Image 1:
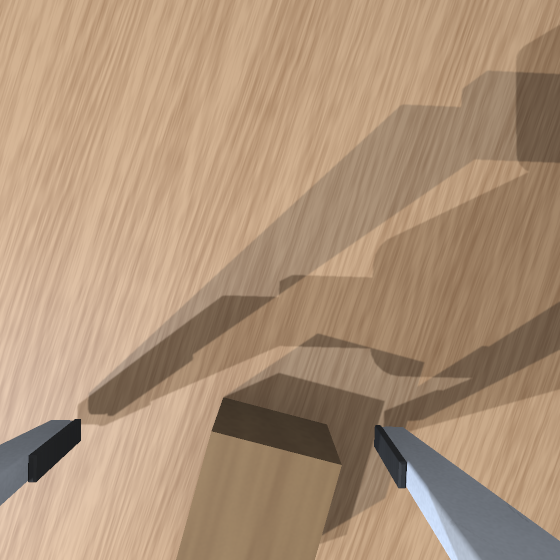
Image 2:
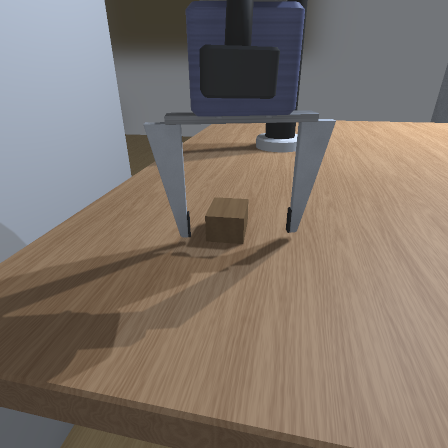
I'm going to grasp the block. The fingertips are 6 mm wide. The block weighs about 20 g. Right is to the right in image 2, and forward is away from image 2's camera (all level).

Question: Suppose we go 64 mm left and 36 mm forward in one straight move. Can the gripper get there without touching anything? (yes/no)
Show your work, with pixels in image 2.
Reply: Path of the gripper's tip: [239, 233] to [172, 216]
Height above the table: 6 mm to 6 mm
After 38 mm, a finger hits the block at [247, 202].
Answer: no
